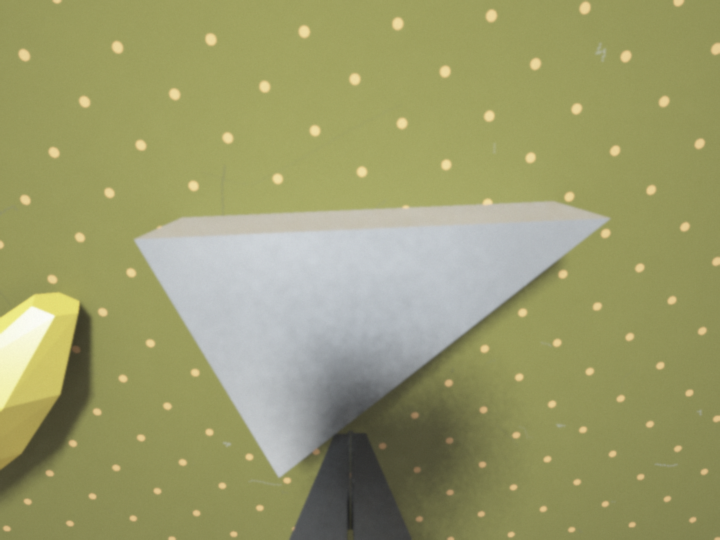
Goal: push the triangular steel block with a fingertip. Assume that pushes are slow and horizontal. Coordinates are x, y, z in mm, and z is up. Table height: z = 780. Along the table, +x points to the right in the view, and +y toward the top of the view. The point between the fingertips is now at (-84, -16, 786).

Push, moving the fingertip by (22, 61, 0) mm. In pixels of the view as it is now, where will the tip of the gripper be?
(427, 272)

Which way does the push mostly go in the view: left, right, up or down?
up

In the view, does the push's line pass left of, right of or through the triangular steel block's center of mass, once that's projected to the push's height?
Right of it

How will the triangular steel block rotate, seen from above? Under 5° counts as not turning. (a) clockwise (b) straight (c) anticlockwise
c
